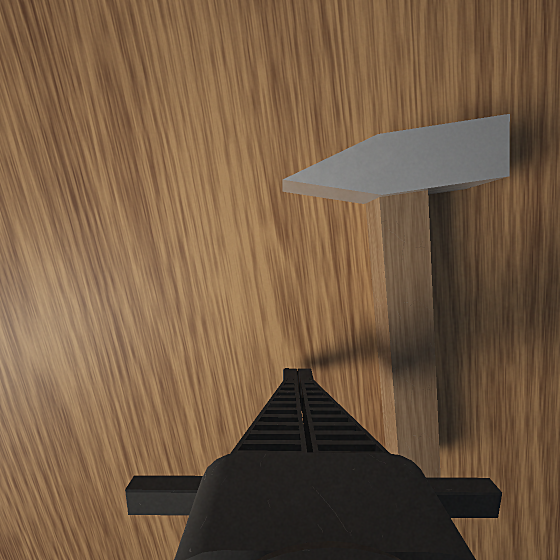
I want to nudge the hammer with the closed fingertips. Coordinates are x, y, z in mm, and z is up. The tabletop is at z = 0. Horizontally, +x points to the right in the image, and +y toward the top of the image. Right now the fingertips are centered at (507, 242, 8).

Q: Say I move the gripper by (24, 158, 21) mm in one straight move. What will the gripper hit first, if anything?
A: The hammer

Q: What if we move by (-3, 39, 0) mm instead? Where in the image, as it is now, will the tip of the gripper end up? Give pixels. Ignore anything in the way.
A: (293, 317)
